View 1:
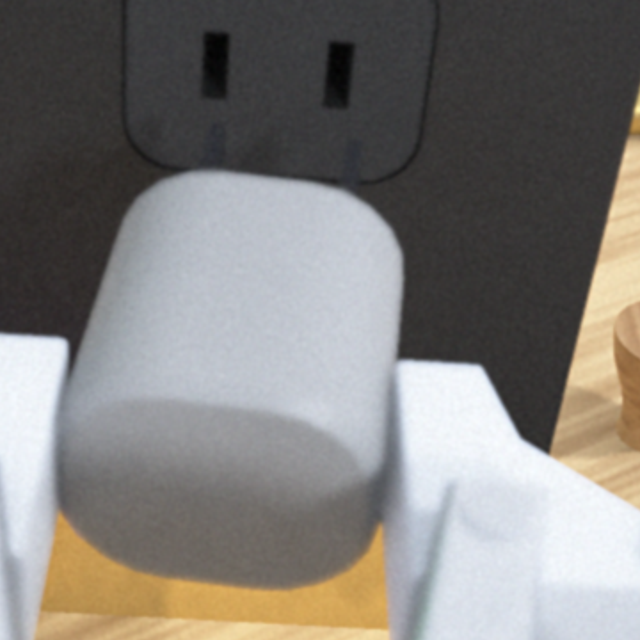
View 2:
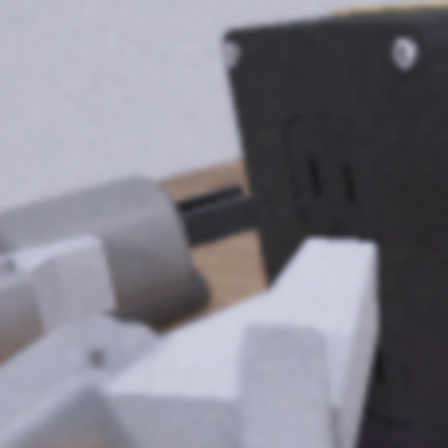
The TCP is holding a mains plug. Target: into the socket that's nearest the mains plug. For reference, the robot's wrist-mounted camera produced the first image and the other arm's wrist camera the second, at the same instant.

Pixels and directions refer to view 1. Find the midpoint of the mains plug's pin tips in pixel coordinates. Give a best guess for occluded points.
(284, 157)
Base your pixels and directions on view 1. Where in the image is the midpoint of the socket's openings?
(277, 70)
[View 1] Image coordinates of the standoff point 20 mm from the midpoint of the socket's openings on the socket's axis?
(274, 169)
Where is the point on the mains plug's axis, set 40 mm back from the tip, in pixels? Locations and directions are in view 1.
(223, 456)
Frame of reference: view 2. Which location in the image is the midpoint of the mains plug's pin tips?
(257, 202)
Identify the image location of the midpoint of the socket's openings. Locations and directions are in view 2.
(331, 180)
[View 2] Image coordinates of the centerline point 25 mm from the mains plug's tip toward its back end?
(125, 242)
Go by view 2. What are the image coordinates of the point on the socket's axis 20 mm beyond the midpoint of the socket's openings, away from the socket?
(240, 202)
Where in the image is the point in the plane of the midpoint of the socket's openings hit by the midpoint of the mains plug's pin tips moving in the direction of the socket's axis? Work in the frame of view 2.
(334, 183)
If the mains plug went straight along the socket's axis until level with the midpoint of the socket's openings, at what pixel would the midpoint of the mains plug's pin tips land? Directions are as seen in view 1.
(286, 75)
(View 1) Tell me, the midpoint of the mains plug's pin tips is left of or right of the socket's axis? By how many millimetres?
right, 1 mm
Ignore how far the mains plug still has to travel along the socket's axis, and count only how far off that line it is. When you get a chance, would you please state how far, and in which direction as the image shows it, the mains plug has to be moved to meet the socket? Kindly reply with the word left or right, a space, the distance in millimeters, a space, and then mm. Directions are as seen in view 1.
left 1 mm
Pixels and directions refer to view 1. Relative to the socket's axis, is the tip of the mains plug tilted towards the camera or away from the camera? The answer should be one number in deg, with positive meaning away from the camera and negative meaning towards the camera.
-4
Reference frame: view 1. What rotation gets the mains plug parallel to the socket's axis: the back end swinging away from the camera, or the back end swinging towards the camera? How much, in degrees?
towards, 4°
